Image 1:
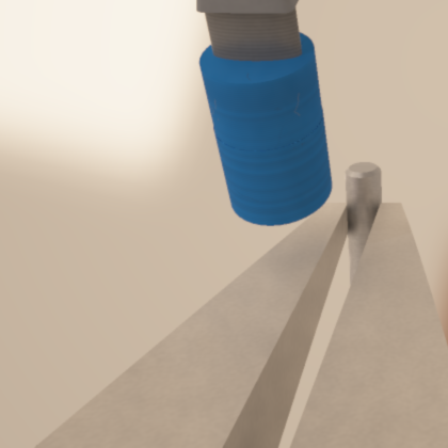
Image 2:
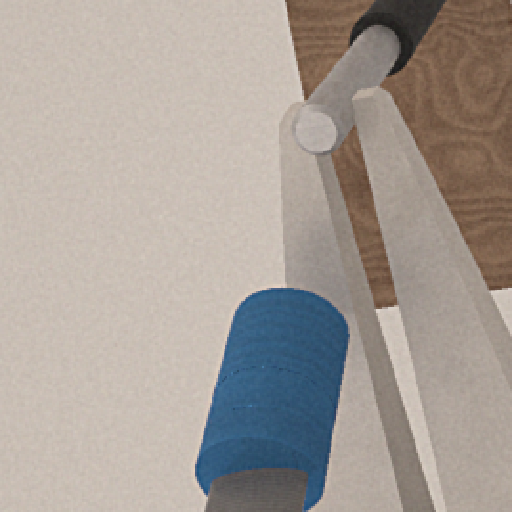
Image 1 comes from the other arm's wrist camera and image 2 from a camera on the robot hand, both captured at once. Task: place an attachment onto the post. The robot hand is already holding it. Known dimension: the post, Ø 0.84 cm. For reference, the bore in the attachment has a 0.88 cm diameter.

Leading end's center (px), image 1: (282, 191)
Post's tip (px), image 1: (362, 167)
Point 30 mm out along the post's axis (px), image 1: (358, 41)
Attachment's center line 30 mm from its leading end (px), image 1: (258, 55)
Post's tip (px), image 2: (316, 132)
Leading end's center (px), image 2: (291, 329)
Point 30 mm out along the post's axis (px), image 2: (263, 204)
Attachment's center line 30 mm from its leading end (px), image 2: (259, 477)
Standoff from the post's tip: 7 mm
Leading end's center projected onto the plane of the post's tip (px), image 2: (301, 309)
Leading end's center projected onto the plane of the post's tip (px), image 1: (284, 224)
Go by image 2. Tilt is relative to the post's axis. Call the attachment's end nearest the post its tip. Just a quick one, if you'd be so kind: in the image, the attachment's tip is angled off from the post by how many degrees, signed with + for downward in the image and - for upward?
-17°
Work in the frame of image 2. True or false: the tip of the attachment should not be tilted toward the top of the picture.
True
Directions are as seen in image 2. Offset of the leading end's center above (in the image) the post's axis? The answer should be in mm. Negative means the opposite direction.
-31
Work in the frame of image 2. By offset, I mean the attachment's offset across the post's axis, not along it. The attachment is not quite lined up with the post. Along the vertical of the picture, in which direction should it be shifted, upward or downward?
Upward
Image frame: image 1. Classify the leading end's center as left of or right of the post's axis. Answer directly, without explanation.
Left
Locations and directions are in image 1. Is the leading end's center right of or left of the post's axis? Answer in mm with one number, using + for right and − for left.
-17
